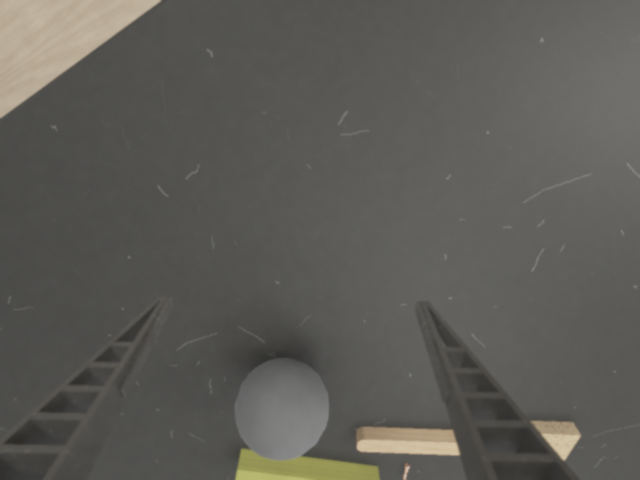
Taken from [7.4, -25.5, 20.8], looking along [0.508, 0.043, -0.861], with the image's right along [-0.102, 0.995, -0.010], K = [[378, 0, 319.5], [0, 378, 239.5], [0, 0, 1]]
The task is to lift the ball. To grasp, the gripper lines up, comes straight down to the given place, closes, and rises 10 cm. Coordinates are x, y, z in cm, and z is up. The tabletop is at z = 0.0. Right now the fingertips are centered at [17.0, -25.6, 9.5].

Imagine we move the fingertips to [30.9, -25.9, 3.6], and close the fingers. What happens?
It's held firmly, and lifts cleanly.

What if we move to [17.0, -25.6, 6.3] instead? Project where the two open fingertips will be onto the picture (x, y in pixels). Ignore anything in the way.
[197, 256] and [400, 259]

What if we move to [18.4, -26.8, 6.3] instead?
[174, 278] and [370, 281]

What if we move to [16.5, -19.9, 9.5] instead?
[322, 303] and [562, 307]

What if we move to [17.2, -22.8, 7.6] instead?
[254, 282] and [467, 285]

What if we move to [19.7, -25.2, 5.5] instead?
[214, 291] and [395, 294]

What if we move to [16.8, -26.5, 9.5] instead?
[149, 294] and [393, 298]

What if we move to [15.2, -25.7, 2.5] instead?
[214, 186] and [393, 189]

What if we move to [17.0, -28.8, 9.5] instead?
[88, 294] and [332, 298]
